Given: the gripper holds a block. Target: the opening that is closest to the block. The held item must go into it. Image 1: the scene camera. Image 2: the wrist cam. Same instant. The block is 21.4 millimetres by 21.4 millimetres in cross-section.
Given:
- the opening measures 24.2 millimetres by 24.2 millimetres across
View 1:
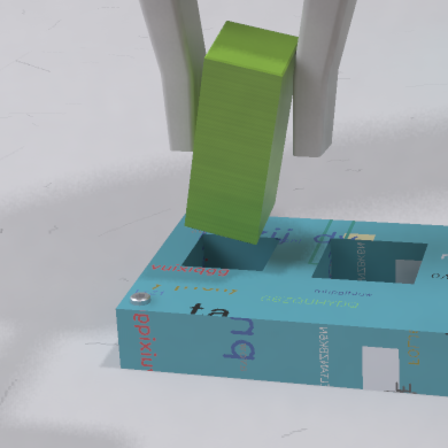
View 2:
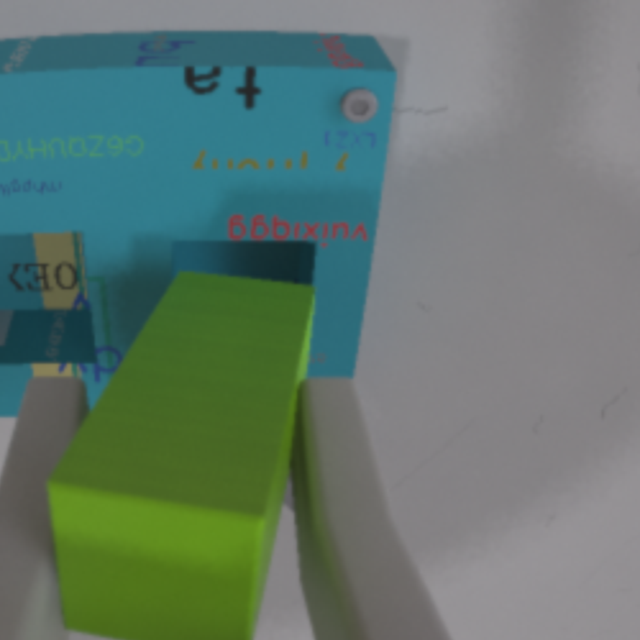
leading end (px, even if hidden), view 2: (243, 338)
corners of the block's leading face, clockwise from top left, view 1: (206, 187), (272, 204), (255, 244), (186, 226)
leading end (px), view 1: (230, 215)
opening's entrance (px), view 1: (231, 251)
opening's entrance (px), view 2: (242, 299)
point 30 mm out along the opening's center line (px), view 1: (226, 155)
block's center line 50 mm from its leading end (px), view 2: (168, 539)
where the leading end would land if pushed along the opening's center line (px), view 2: (240, 295)
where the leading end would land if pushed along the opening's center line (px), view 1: (232, 253)
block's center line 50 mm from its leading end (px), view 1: (250, 68)
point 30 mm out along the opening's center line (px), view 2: (251, 421)
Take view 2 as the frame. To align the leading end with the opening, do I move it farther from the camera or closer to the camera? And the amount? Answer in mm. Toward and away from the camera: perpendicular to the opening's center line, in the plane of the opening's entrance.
farther, 1 mm
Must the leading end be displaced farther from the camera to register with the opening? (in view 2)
yes
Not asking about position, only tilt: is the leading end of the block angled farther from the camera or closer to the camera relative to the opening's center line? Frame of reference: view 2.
farther
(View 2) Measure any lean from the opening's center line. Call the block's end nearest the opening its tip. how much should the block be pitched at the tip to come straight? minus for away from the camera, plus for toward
+14°
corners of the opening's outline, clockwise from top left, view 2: (171, 241), (316, 241), (305, 352), (174, 353)
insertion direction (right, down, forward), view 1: [0.07, 0.92, 0.38]
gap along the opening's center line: 12 mm
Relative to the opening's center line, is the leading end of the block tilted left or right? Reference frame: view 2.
right
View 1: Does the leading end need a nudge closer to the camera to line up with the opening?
no
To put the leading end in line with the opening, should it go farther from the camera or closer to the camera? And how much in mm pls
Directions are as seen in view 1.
farther, 1 mm
